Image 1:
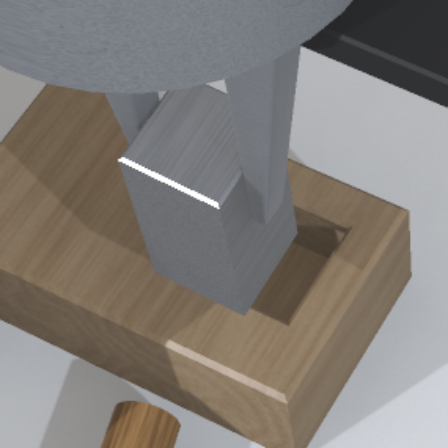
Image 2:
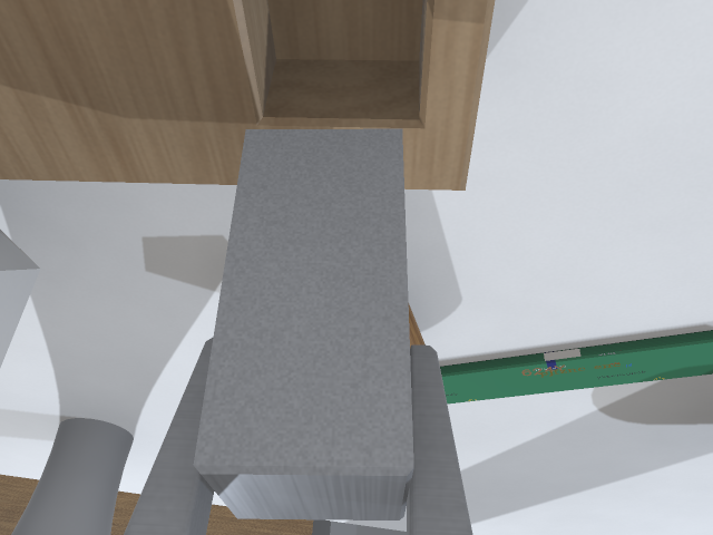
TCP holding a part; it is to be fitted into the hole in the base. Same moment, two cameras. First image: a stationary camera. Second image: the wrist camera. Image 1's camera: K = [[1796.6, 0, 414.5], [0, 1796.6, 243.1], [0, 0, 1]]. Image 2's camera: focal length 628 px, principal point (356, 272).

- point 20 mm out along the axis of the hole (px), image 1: (254, 190)
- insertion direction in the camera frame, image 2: [0.06, -0.79, 0.60]
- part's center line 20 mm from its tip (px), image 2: (321, 309)
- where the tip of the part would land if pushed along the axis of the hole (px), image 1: (234, 290)
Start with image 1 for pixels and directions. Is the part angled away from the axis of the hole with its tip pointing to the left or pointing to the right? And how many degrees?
1 degree right
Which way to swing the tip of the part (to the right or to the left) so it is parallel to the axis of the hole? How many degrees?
1 degree left
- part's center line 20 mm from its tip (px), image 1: (214, 200)
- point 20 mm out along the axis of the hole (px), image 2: (321, 155)
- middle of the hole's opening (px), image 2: (335, 52)
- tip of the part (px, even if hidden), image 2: (328, 178)
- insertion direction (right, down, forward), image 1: [0.02, 0.53, 0.85]
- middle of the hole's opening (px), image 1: (264, 248)
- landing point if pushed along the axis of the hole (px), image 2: (336, 115)
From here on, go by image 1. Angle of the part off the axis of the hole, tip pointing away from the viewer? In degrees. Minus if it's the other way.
5
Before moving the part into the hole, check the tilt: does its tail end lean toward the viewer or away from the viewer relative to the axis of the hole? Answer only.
toward
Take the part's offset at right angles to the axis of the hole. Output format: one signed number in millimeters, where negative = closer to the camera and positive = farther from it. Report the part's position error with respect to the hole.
-7.7
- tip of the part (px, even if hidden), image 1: (226, 253)
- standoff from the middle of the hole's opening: 12.8 mm
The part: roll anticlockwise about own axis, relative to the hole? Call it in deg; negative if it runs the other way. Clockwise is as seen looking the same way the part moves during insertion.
-1
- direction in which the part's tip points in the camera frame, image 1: [0.02, 0.46, 0.89]
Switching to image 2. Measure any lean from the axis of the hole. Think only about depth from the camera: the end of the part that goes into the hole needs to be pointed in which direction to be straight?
Away from the camera
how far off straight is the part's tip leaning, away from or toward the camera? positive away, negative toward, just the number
-4°
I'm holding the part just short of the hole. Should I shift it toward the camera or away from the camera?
I should shift it toward the camera.
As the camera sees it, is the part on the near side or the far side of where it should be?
the far side
